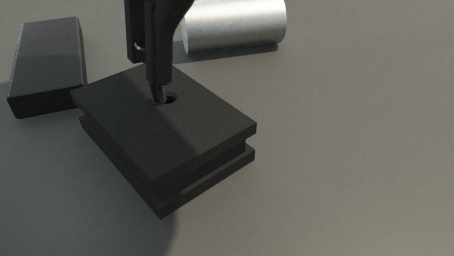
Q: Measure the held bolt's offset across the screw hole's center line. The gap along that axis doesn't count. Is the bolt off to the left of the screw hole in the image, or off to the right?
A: It's off to the left.

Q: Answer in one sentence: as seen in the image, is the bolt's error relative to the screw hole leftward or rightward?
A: Its error is leftward.

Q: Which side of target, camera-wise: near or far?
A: Near.
